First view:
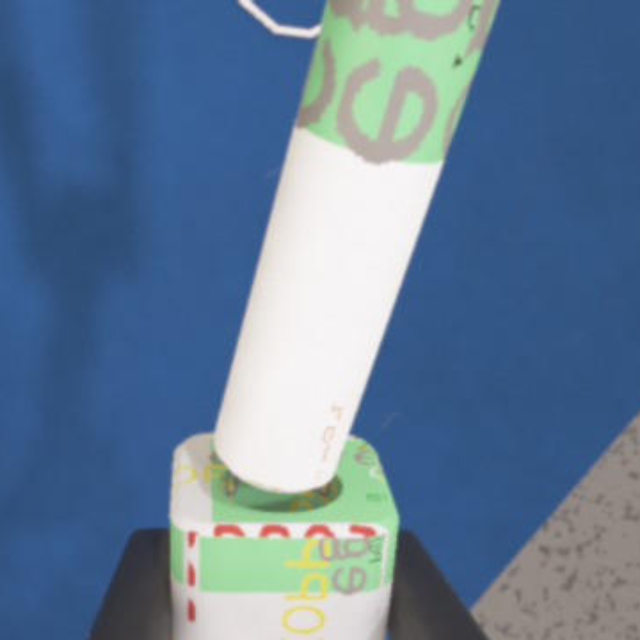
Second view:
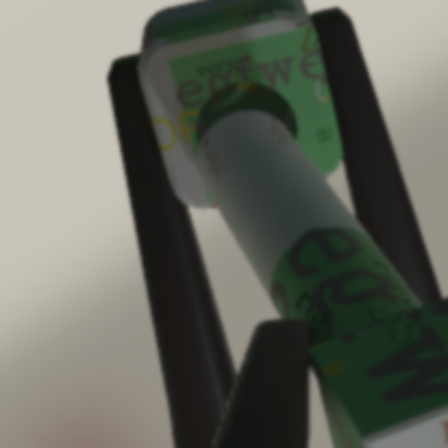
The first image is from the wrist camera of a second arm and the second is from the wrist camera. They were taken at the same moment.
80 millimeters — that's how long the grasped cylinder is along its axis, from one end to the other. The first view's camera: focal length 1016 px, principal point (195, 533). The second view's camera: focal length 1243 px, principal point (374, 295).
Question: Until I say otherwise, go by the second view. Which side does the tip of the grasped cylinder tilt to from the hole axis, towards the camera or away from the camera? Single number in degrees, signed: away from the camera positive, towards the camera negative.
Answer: -6
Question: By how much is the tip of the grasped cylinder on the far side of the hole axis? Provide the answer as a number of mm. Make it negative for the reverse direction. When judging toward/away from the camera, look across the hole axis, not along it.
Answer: +2.1
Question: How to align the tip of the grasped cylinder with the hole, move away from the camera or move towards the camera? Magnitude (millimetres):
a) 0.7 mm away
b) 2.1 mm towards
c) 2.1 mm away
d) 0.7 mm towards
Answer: b
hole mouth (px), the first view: (280, 483)
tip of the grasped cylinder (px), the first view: (271, 463)
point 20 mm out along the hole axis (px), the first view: (287, 330)
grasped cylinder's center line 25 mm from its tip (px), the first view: (329, 273)
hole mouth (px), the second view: (247, 130)
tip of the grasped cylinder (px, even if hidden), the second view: (242, 153)
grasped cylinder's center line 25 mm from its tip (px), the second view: (292, 227)
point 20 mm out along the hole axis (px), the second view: (253, 178)
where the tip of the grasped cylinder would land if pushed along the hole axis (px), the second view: (241, 144)
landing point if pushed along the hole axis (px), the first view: (270, 490)
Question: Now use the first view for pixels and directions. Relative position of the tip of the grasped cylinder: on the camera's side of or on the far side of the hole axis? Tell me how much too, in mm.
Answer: 2.1 mm to the camera's side
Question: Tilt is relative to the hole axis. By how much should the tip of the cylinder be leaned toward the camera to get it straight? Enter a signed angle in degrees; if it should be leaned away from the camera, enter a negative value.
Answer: 7°
